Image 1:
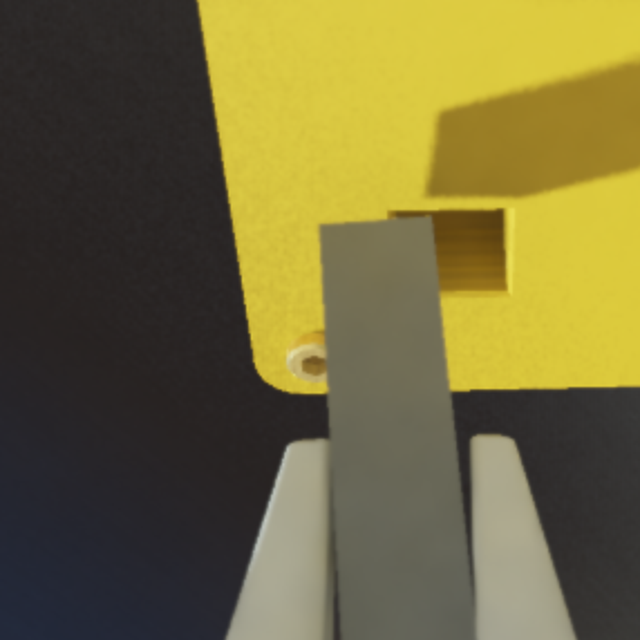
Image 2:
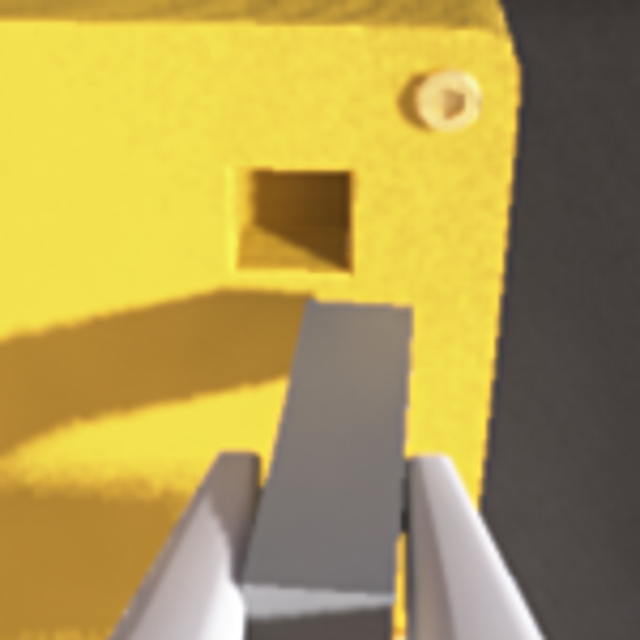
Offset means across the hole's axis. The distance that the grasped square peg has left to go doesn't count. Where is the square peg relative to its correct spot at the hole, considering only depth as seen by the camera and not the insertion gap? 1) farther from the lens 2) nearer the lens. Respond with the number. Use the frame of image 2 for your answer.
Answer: 1
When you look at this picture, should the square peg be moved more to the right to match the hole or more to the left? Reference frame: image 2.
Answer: left
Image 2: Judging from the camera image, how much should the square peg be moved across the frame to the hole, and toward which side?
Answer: 5.8 mm toward the left
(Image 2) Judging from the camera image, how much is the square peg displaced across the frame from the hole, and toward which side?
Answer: 5.8 mm toward the right
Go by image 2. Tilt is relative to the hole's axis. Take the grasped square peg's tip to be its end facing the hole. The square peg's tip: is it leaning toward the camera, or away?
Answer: away
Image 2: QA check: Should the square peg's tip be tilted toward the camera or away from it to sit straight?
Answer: The tip should be tilted 7° toward the camera.
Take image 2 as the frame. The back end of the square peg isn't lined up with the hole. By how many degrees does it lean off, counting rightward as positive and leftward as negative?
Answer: -4°
